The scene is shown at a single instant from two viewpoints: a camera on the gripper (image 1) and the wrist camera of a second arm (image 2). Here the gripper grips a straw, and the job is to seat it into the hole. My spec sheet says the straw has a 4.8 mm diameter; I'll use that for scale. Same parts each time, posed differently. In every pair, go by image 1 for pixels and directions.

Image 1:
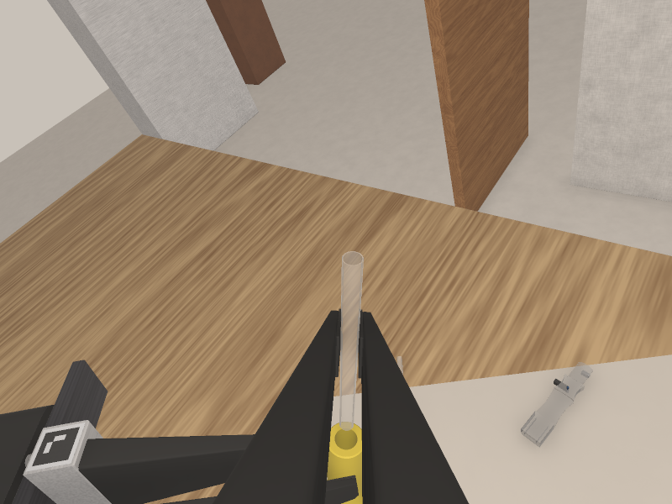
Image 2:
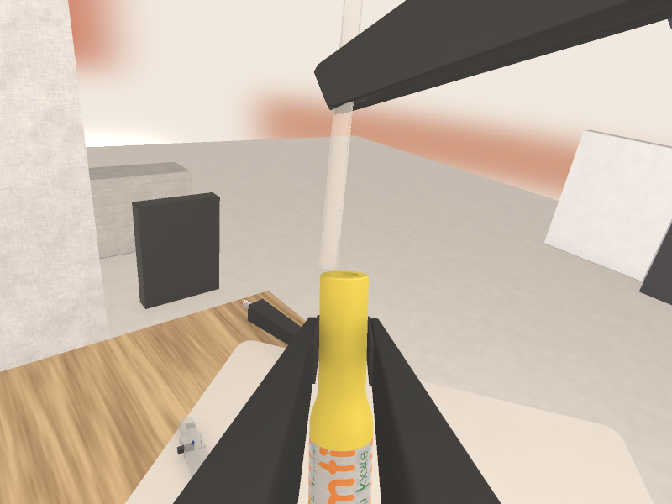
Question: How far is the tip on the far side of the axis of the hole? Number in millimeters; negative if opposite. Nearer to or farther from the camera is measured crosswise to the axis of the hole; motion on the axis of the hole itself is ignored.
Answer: +4.5
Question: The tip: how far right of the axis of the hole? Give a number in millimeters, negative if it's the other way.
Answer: 0.0
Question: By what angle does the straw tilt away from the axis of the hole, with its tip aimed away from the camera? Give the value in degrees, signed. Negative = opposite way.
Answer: +4.4
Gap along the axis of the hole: 1.5 mm

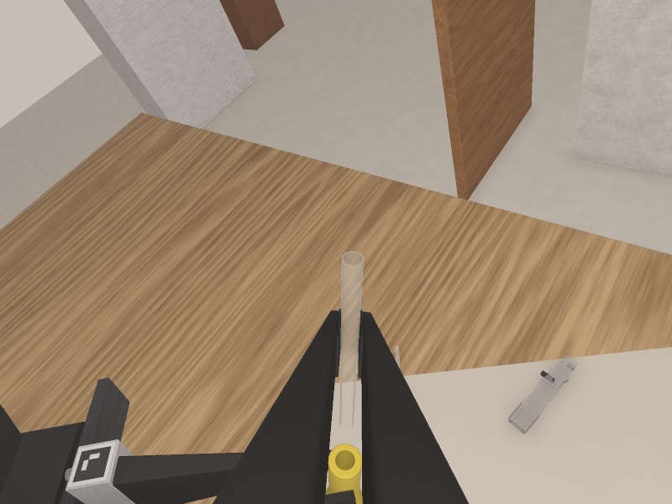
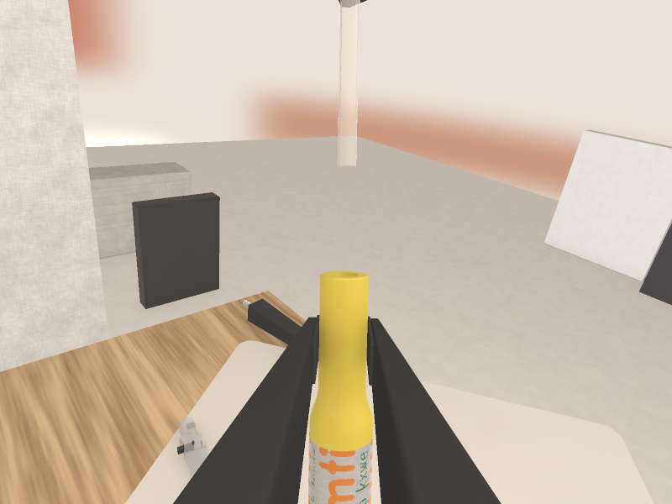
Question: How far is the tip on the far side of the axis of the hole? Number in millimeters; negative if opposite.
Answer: 0.0
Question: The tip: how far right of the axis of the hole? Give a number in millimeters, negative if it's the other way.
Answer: 0.0
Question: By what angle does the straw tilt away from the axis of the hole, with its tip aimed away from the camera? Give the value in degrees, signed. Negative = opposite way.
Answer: 0.0
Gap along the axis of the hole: 28.3 mm

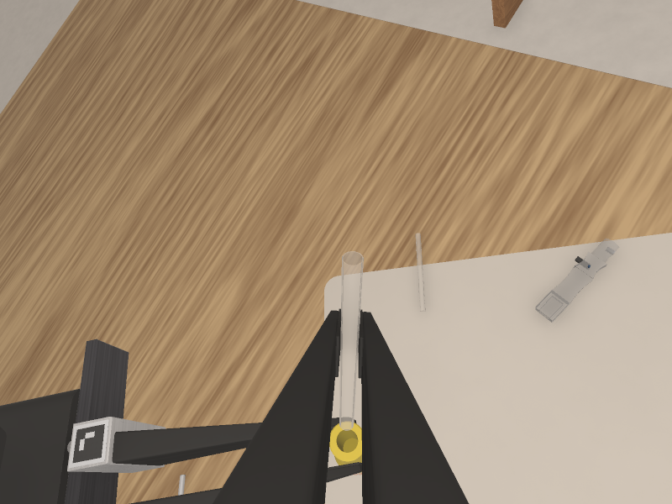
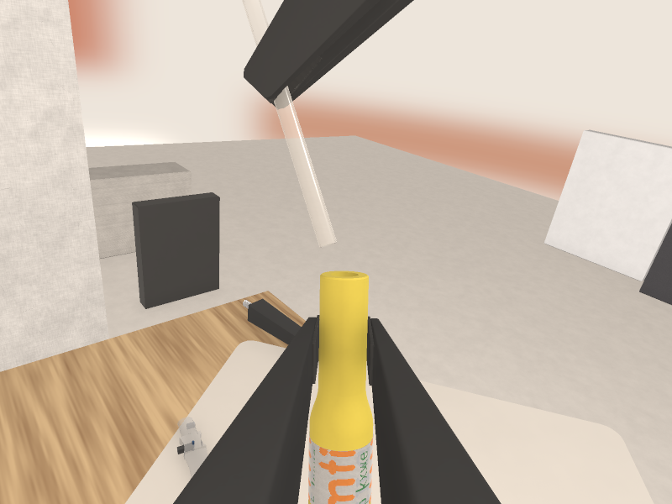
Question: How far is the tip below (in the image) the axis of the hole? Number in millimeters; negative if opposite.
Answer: -4.5
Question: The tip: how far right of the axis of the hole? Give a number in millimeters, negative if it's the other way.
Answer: +0.3
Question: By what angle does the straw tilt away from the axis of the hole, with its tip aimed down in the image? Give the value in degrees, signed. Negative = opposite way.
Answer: +19.8
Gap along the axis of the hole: 7.6 mm
